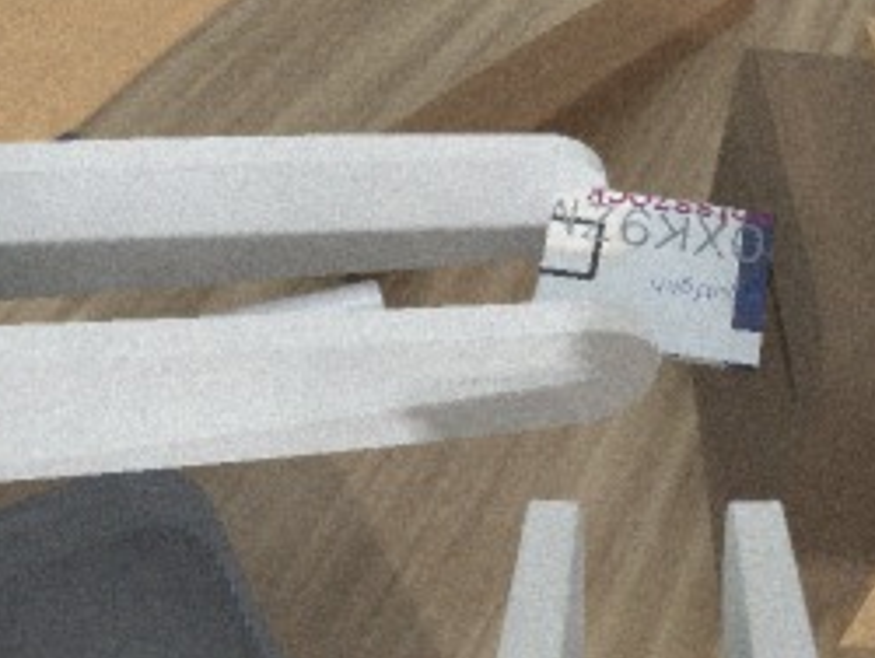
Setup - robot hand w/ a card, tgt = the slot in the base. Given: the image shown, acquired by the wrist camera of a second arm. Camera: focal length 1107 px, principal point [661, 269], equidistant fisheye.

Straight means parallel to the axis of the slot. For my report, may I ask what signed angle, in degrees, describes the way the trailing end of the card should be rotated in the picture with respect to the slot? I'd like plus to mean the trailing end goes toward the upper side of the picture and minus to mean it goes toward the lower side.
-6°

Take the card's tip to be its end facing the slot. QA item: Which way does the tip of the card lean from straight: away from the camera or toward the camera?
The tip leans 10° toward the camera.

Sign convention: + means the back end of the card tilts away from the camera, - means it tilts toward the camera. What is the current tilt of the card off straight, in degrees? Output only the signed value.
+10

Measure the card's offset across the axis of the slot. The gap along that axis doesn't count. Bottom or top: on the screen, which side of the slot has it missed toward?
top

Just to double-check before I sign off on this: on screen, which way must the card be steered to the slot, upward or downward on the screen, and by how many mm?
Downward, 6.0 mm
